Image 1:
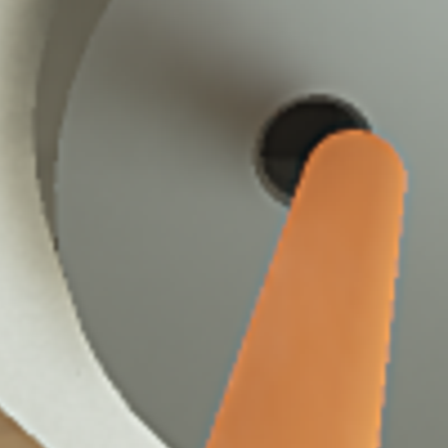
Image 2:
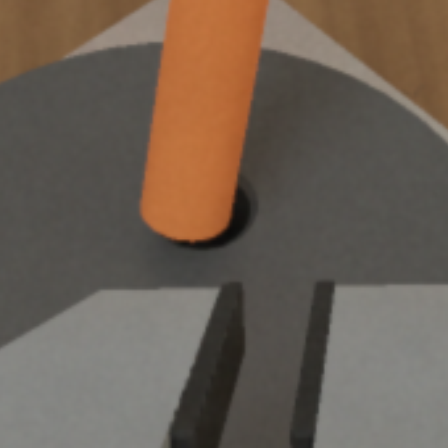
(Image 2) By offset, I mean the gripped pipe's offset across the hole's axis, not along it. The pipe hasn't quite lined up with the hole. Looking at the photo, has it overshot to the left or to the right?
It has overshot to the left.
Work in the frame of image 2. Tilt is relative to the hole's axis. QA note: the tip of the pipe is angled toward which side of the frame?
Left
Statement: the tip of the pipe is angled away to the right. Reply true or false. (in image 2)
false
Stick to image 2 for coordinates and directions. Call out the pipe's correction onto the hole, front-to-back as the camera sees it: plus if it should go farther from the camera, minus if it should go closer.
+2.6 mm
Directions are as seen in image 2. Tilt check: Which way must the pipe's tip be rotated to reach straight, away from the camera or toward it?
The tip must be rotated 13° away from the camera.
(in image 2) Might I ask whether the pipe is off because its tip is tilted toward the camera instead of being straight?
Yes
